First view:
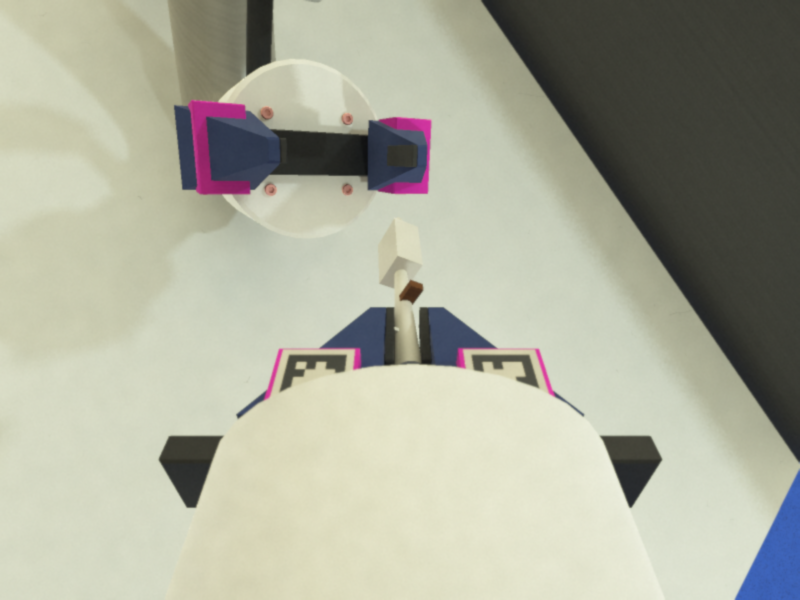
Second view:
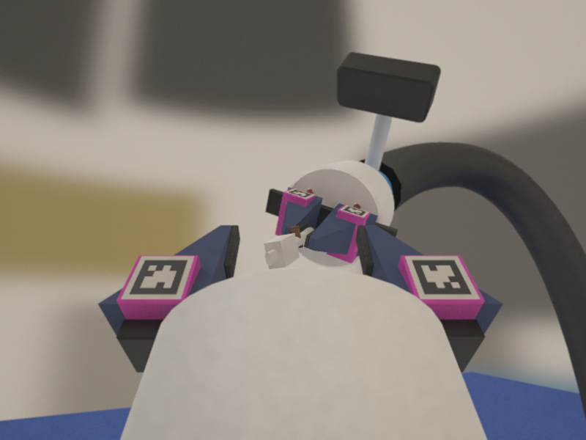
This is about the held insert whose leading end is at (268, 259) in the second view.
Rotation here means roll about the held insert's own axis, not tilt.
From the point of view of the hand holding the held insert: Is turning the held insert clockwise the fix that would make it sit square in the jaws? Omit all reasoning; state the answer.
no
